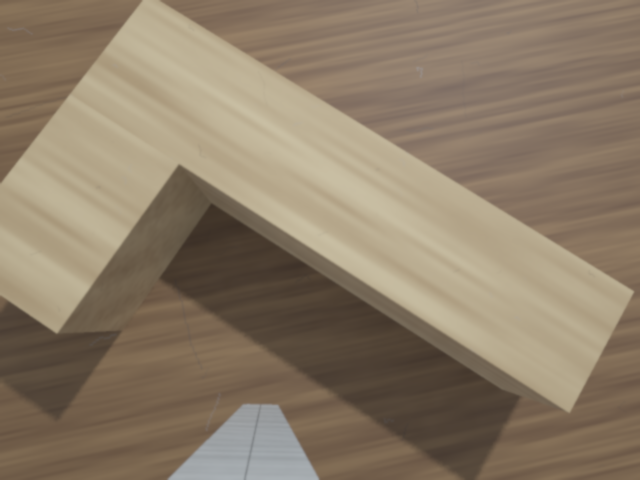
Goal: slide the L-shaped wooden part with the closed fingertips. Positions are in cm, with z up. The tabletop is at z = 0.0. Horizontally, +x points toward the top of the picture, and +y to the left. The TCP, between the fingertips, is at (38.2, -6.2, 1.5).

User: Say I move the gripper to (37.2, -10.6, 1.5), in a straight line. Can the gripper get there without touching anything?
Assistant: Yes.
